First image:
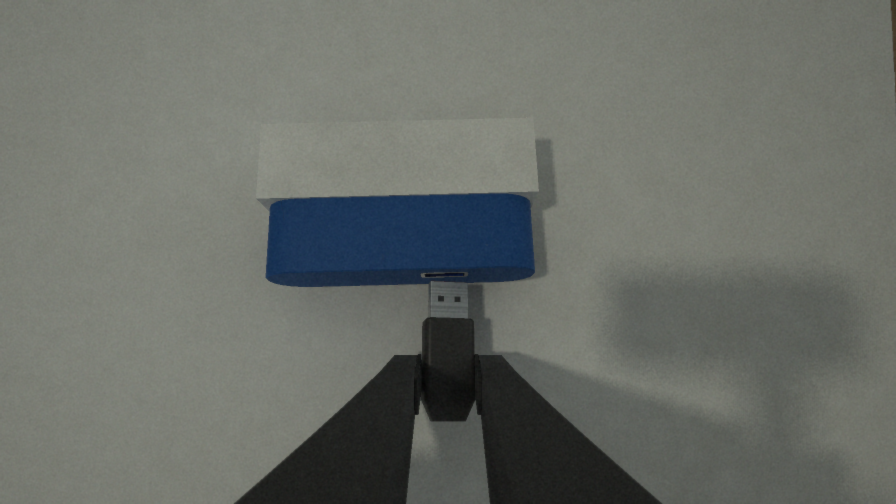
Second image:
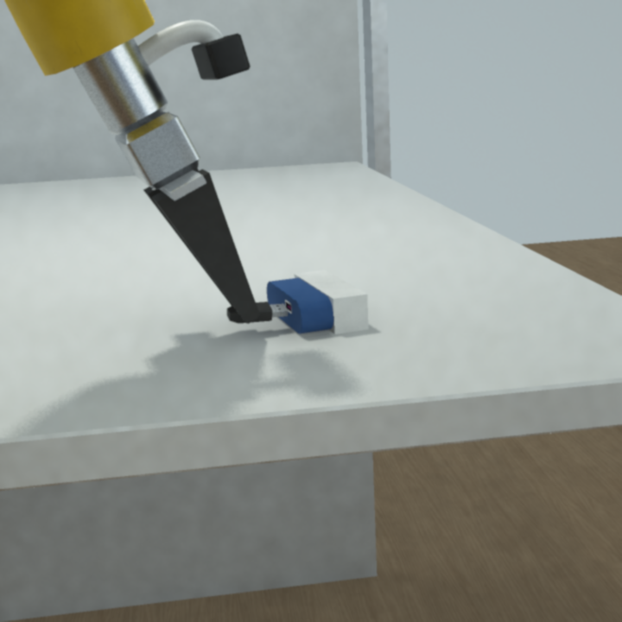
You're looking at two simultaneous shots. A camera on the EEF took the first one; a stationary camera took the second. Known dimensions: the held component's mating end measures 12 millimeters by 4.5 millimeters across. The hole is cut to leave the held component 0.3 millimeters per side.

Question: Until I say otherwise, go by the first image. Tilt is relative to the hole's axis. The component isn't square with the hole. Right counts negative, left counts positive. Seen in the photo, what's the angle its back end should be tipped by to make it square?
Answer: -1.5°
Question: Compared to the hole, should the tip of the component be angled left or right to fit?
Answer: Left.
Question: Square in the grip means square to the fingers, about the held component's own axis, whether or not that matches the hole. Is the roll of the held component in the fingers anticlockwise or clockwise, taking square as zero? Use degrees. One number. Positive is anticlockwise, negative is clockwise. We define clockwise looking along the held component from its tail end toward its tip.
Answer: -11.5
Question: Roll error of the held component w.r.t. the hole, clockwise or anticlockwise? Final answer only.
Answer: clockwise
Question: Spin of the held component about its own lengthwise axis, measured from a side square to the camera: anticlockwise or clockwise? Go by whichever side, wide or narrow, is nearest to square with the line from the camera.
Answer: clockwise
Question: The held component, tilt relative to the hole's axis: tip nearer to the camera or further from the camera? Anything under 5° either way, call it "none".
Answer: none
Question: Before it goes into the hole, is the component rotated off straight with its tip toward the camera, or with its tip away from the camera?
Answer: It's rotated with its tip away from the camera.
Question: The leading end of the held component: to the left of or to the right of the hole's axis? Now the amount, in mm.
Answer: right, 1.0 mm
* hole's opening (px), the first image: (444, 274)
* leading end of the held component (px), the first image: (447, 282)
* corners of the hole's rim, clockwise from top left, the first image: (424, 273), (464, 272), (464, 275), (425, 276)
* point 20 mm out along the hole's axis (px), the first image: (446, 338)
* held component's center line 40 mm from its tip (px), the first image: (447, 413)
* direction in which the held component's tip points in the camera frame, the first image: [0.00, -0.96, 0.29]
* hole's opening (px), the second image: (288, 306)
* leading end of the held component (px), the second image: (285, 309)
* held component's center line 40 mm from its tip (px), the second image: (231, 314)
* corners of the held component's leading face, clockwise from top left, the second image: (283, 303), (288, 310), (288, 316), (283, 309)
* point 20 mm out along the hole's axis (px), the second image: (261, 310)
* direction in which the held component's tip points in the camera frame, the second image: [0.95, -0.08, 0.29]
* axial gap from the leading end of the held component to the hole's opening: 2.3 mm
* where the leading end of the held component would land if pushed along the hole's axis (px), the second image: (289, 309)
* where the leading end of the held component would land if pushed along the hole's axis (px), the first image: (447, 275)
